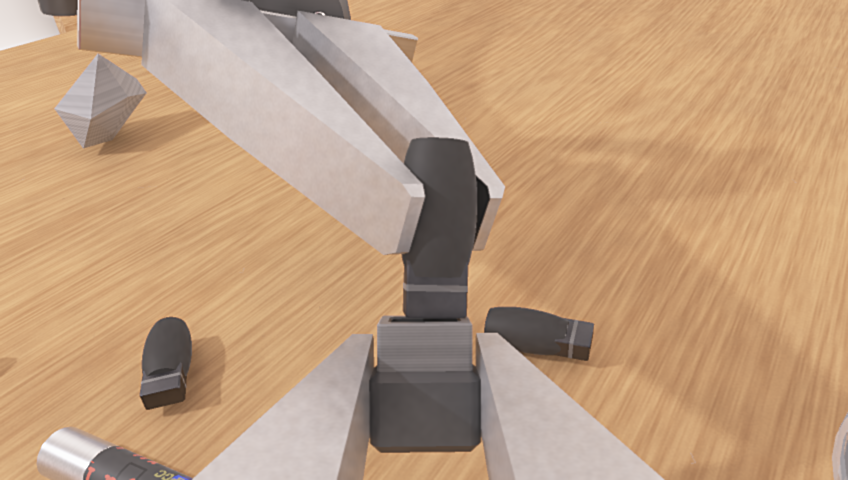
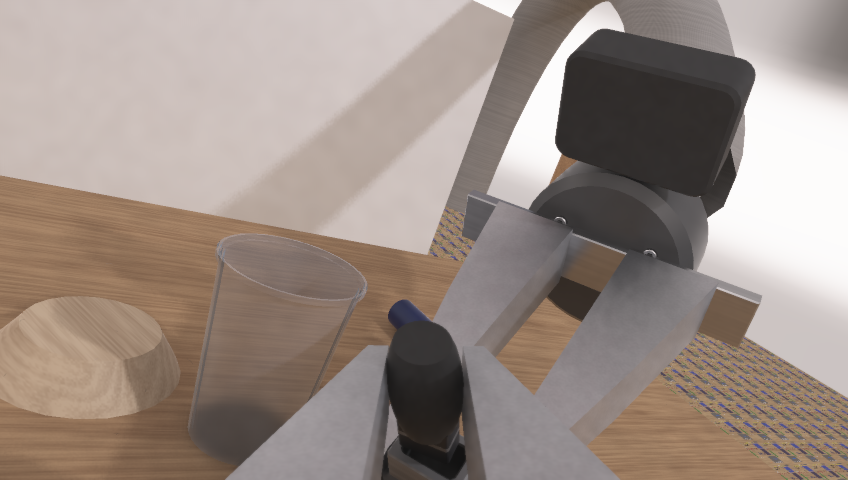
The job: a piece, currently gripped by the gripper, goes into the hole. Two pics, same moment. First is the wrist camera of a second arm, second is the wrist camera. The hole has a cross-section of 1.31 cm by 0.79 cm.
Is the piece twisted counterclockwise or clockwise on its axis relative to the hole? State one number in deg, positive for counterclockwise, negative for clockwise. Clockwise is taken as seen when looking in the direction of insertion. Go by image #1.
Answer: 7
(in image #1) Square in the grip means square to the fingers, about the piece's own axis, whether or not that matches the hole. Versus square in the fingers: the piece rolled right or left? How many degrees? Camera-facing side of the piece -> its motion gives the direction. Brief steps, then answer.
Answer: Across its tip, its midline runs from [405, 315] to [462, 316]
Square in the fingers, that would run from [409, 317] to [457, 314]
So it's rolled about 25° left
So: 25 deg left
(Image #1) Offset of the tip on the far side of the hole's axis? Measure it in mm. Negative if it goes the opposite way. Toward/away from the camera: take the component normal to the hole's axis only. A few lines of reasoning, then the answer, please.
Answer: Image #1: tip at [434, 316], hole at [424, 319]
Image #2: tip at [429, 442], hole at [435, 450]
Let g be the gap along the axis, d the offset away from image #1's camera, and s the offset to the right in image #1
s ≈ 1.9 mm
In image #1 it looks 0.6 mm out along the axis: 0.99 g + 0.13 d = 0.6
In image #2 it looks 1.6 mm out along the axis: 0.49 g - 0.74 d + 0.46 s = 1.6
Solving: g = 0.7 mm, d = -0.5 mm
So: -0.5
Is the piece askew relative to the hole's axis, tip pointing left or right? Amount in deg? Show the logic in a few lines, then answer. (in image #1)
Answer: Tip at [434, 316]
30 mm back along its center line: [439, 162]
If it were straight, that would be at [432, 162]
The difference has a component of 6.2 px right
At about 5.13 px/mm, that's 6.2 / 5.13 = 1.2 mm
Its rear end leans asin(1.2 / 30) = 2° that way, so its tip points left
So: 2 deg left
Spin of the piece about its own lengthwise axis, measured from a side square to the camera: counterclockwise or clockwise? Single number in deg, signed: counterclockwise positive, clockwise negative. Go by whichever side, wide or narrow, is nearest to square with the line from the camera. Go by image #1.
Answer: 8
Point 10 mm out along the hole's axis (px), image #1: [424, 268]
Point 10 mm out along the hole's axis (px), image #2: [435, 425]
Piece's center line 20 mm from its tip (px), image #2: [425, 387]
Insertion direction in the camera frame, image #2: [0.00, 0.75, 0.66]
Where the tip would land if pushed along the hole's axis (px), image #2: [429, 444]
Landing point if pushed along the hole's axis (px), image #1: [434, 319]
